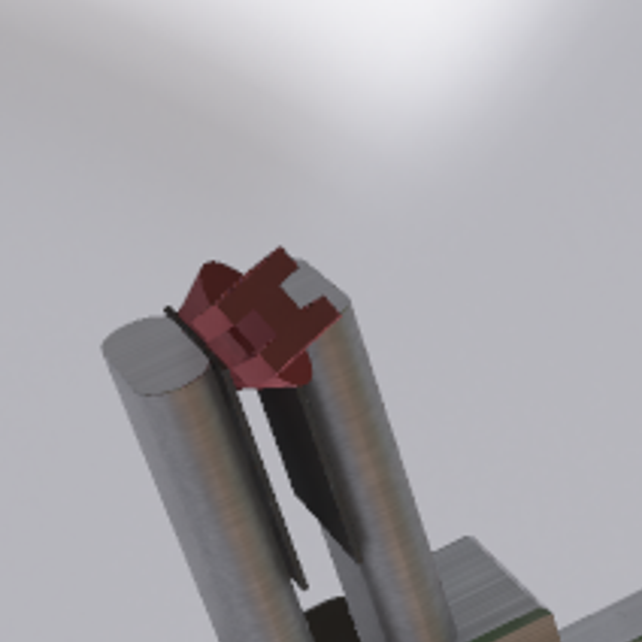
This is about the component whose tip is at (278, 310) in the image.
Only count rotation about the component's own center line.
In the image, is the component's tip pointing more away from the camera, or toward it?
toward
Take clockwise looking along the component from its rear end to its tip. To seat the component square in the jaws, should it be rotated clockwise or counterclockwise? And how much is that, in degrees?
18 deg counterclockwise
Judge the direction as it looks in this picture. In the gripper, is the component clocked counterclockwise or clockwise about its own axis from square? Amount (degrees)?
18 deg counterclockwise
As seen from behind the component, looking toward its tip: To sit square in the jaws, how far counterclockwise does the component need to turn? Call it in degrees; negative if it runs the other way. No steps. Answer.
+18
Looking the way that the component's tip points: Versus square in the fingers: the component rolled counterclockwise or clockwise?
clockwise
